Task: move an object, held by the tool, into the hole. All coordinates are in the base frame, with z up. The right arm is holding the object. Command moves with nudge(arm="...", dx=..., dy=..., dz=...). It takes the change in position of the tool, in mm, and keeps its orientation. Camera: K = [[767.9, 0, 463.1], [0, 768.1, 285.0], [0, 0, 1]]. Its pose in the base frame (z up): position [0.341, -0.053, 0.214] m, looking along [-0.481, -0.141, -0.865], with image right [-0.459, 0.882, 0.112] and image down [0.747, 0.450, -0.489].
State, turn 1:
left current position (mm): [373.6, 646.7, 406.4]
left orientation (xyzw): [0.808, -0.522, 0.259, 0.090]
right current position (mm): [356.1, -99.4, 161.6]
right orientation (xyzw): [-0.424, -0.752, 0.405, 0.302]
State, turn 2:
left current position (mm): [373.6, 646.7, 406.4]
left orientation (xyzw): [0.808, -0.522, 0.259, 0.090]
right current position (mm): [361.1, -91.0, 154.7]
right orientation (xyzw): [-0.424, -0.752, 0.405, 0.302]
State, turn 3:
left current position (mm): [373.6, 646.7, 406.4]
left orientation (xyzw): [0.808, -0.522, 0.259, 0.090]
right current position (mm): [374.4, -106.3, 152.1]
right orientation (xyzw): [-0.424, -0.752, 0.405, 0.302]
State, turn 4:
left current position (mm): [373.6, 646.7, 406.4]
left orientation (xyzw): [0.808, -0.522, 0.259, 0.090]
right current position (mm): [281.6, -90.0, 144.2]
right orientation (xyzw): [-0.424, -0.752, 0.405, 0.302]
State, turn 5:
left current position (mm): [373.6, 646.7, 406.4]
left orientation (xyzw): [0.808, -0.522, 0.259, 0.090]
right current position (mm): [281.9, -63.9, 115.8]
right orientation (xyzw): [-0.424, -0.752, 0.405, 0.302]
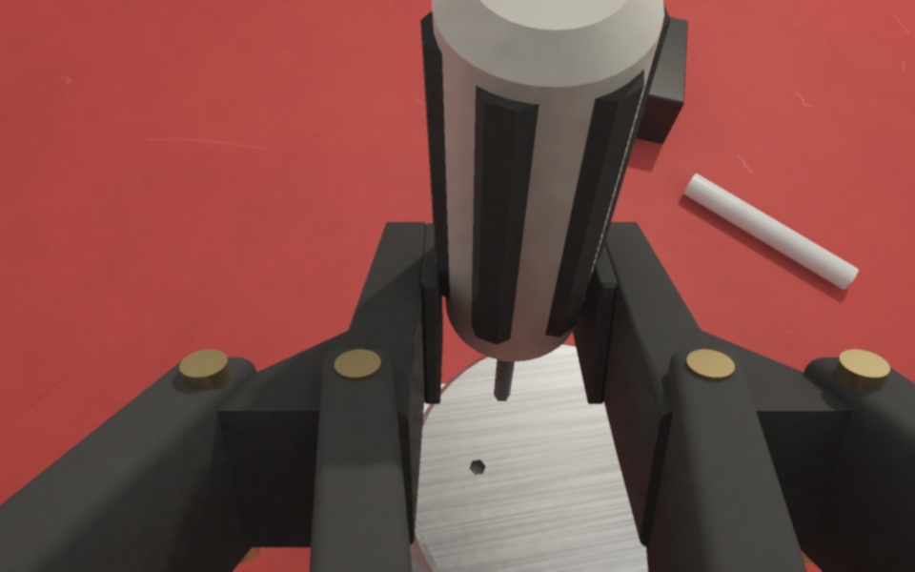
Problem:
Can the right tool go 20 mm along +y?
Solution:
nudge(arm="right", dx=0.0, dy=20.0, dz=0.0)
